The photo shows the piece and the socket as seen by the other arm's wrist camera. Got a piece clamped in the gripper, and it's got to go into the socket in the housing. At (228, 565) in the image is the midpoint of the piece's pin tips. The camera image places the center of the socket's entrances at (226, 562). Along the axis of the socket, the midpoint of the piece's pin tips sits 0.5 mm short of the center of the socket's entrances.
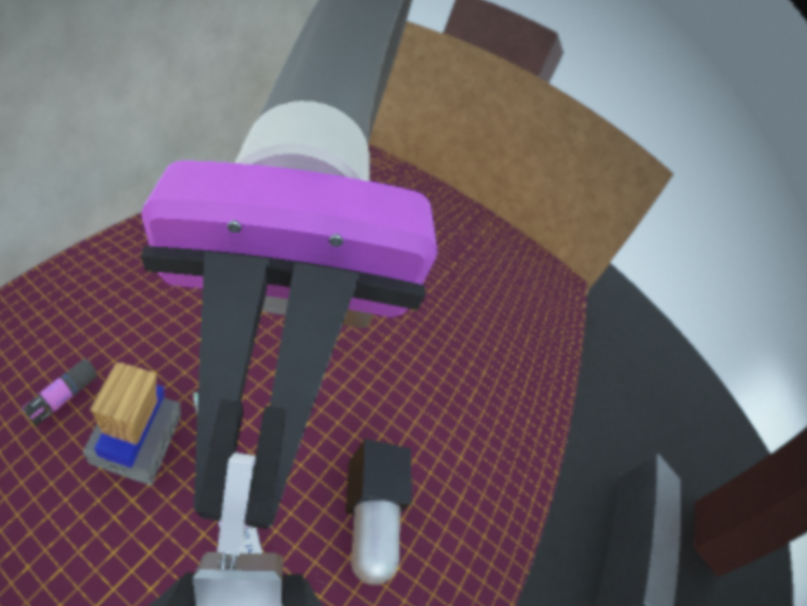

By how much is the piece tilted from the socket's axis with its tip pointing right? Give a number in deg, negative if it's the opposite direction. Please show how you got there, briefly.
Tip at (228, 565)
30 mm back along its center line: (241, 465)
If it were straight, that would be at (223, 464)
The difference has a component of 18.4 px right
At about 3.75 px/mm, that's 18.4 / 3.75 = 4.9 mm
Its tail end leans asin(4.9 / 30) = 9° that way, so its tip points left
So: -9
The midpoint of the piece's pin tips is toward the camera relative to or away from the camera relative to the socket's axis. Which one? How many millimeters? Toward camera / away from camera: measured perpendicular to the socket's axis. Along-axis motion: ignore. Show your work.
Tip at (228, 565), socket at (226, 562)
Gap along the axis ≈ 0.5 mm
Pushed straight in, it lands at (228, 566)
Its miss has a component of 4.6 px toward the camera
Scale that way ≈ 1.53 px/mm
Offset = 4.6 / 1.53 = 3.0 mm
So: Toward, 3.0 mm
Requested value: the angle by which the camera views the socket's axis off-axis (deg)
63°
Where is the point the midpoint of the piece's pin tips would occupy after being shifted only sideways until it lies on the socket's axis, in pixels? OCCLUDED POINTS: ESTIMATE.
(226, 560)
